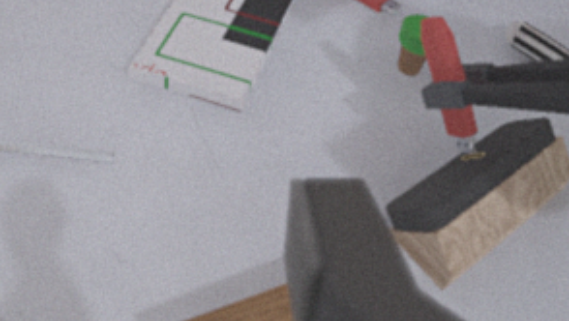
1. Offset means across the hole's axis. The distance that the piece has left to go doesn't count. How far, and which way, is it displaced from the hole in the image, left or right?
1.5 mm left

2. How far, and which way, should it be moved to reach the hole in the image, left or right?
1.5 mm right

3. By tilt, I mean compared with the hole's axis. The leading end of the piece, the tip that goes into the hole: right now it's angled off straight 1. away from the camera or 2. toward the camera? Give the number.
1

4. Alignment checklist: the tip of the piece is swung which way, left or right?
left
